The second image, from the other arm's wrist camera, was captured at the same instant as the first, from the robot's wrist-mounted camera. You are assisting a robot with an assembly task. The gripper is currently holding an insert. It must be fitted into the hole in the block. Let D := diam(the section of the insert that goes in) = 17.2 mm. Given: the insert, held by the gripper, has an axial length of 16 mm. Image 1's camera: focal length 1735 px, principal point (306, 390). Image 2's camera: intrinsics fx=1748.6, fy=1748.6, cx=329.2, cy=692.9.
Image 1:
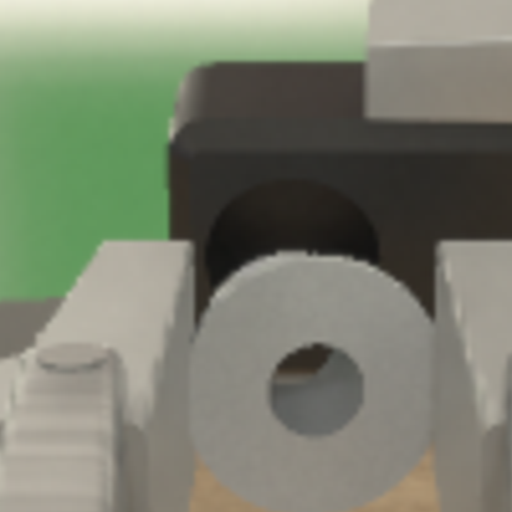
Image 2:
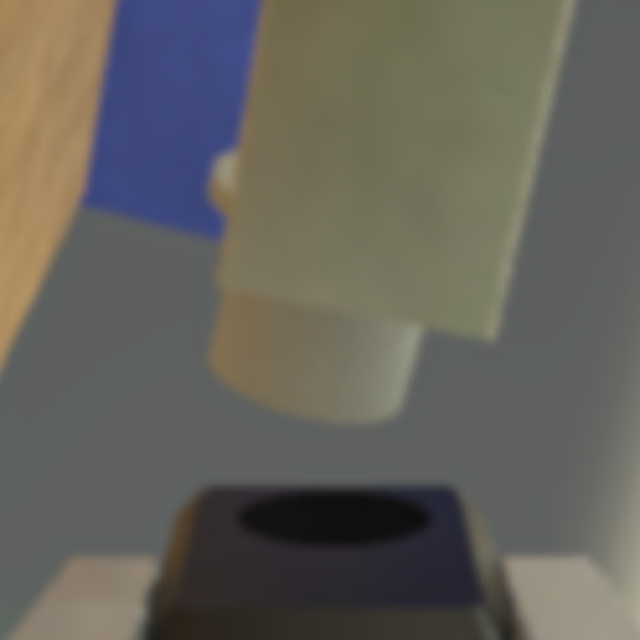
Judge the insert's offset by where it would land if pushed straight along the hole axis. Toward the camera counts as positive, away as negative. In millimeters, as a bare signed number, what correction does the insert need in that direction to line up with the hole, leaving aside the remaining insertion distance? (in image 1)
2.5

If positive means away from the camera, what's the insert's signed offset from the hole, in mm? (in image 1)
+2.5 mm

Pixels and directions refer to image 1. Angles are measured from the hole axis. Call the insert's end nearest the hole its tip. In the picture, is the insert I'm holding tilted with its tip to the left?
Yes

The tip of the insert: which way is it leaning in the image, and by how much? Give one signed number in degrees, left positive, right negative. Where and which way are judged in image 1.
8.6°

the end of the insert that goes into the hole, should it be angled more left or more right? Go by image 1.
right

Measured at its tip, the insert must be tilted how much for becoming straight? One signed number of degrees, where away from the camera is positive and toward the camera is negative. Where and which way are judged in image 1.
-14.1°

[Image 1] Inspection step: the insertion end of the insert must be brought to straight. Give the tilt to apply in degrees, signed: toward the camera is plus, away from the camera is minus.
14.1°
